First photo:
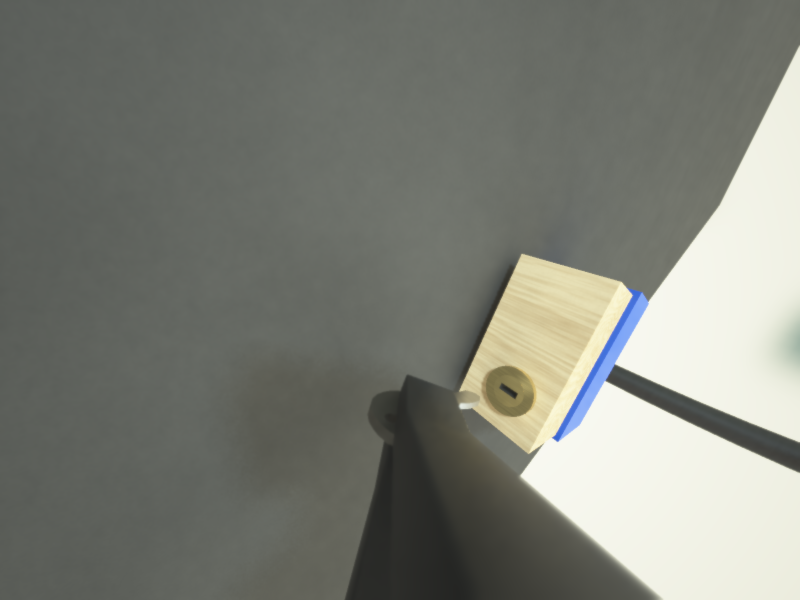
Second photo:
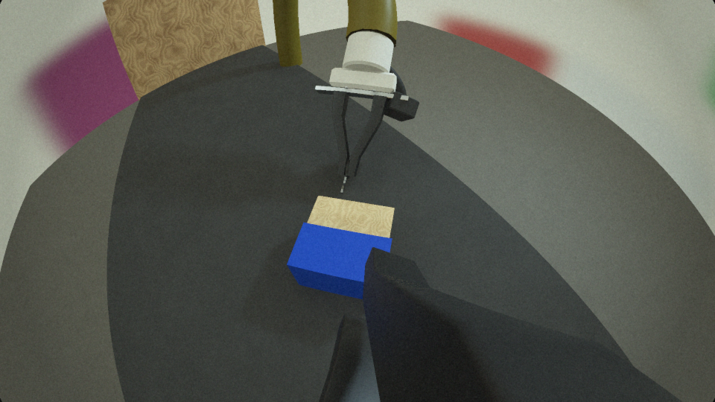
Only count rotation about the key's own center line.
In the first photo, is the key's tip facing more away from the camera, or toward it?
Away

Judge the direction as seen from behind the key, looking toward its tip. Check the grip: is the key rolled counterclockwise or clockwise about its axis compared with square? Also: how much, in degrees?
0.0 degrees

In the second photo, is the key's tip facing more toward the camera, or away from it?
Toward
